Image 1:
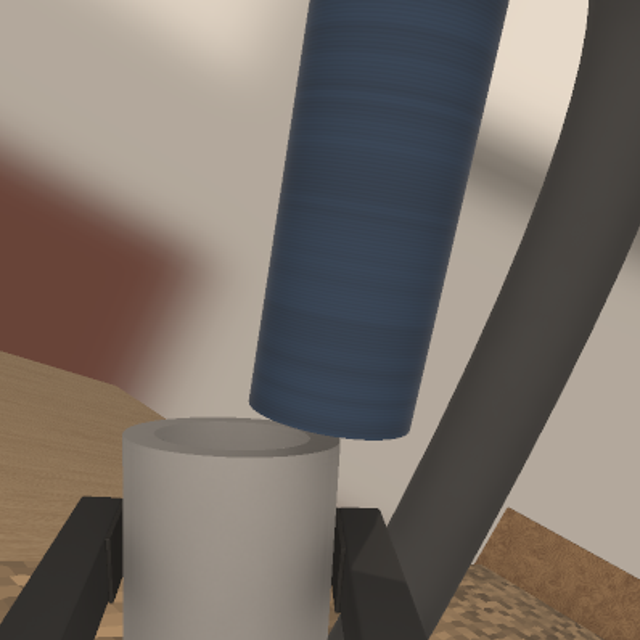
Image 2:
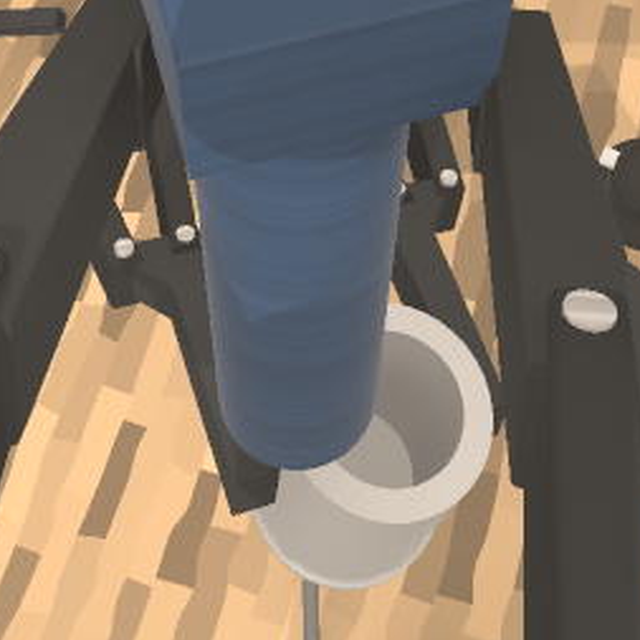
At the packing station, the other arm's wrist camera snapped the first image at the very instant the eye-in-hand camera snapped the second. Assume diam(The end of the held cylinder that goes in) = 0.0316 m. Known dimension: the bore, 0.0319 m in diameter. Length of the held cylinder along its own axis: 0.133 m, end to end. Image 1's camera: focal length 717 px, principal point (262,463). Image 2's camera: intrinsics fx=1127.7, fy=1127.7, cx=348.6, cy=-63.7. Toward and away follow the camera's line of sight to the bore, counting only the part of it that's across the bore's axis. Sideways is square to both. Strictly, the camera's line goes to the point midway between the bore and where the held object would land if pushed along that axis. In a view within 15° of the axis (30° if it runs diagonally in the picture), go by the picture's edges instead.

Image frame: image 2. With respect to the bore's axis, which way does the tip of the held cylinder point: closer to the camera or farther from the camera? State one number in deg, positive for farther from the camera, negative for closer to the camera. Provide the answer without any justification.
0

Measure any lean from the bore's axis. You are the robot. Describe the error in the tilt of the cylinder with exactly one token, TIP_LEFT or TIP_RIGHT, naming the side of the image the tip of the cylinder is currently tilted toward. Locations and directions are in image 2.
TIP_RIGHT

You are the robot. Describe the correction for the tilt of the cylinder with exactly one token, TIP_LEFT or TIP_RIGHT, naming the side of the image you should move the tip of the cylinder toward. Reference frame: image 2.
TIP_LEFT

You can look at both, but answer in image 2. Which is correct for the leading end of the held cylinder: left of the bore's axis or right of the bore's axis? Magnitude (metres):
left, 0.0179 m

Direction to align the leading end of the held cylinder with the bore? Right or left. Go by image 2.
right
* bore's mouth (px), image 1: (232,434)
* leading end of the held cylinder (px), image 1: (329,413)
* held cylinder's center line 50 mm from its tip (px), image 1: (382,134)
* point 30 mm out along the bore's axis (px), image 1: (237,283)
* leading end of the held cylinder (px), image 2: (297,388)
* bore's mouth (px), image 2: (389,406)
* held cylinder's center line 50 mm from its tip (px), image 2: (298,262)
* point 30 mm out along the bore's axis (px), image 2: (422,352)
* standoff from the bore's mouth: 0.0062 m
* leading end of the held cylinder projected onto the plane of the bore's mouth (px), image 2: (293,399)
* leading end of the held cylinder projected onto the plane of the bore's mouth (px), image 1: (327,444)

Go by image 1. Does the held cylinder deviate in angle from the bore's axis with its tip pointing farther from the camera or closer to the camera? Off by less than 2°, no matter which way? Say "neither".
farther

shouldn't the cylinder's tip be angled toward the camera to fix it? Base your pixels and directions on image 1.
yes
